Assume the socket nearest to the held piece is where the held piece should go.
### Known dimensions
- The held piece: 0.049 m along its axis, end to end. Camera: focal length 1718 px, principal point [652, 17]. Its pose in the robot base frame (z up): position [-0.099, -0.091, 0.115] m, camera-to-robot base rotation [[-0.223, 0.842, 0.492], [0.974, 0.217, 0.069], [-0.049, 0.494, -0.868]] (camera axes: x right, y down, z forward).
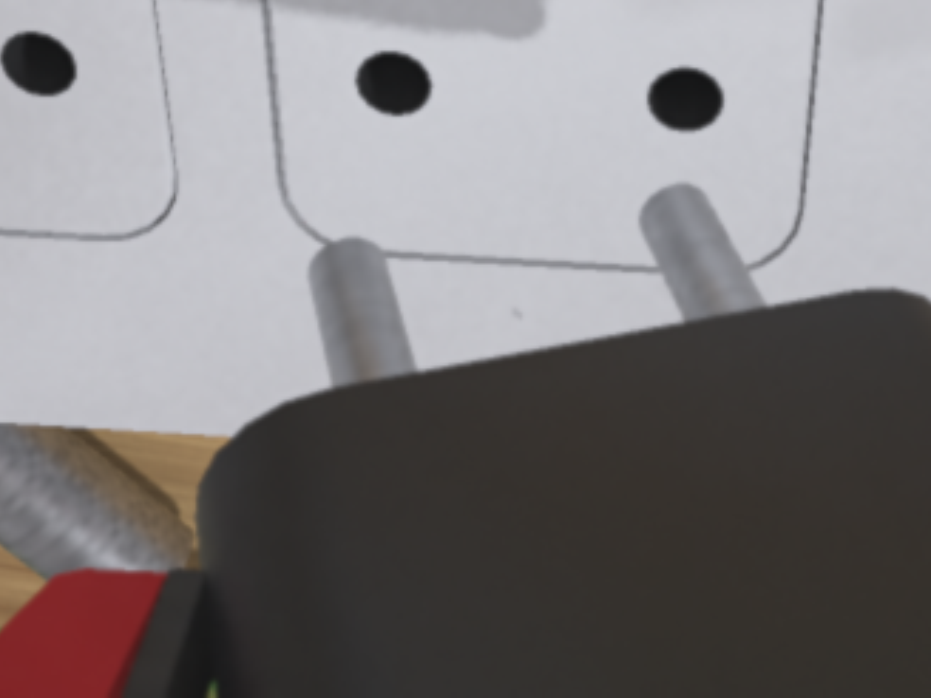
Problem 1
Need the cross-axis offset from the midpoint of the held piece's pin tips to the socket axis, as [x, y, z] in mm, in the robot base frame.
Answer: [0.2, -0.1, 0.0]
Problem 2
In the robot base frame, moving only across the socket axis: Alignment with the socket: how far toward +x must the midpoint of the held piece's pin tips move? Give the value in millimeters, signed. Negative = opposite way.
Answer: 0.2
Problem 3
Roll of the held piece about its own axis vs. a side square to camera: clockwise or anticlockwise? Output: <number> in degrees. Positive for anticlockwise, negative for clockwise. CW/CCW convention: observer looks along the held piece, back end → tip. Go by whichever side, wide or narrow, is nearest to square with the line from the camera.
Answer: -16
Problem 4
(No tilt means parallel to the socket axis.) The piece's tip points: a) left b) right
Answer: a
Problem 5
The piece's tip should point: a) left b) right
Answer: b
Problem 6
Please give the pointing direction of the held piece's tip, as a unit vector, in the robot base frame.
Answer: [0.03, -0.35, -0.94]
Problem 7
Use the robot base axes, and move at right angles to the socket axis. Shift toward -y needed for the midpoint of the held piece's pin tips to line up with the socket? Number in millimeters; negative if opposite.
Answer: 0.1
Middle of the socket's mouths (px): [539, 91]
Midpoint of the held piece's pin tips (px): [513, 235]
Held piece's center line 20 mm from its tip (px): [612, 493]
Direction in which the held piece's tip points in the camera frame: [-0.30, -0.51, 0.80]
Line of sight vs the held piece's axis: 41°
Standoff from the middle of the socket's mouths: 15.6 mm
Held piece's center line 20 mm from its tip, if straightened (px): [462, 493]
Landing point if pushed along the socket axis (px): [541, 89]
